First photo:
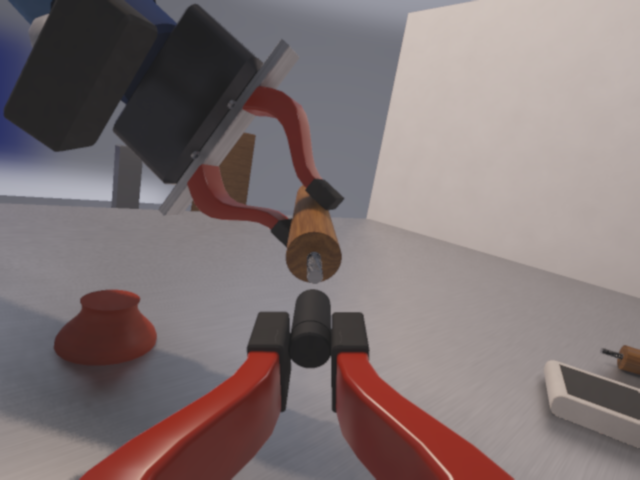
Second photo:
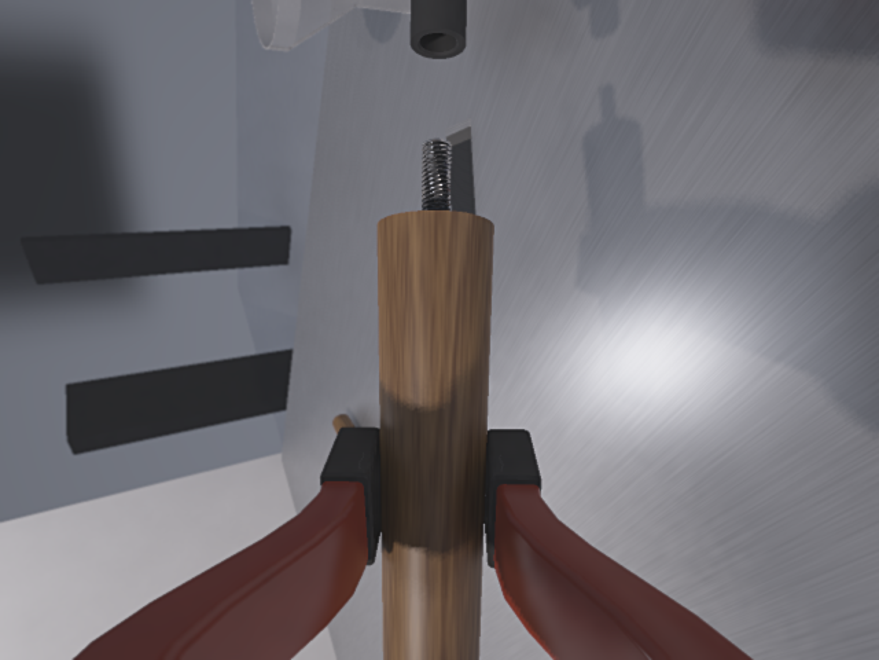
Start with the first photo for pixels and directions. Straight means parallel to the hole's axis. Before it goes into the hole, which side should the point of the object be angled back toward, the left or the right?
It should be angled back toward the left.
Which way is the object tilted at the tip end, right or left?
Right
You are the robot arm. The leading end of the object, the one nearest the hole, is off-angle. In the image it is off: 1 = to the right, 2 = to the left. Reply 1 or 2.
1
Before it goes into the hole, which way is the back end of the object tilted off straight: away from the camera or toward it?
The back end is tilted 2° toward the camera.
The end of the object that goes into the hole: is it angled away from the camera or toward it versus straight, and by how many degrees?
Away from the camera, 2°
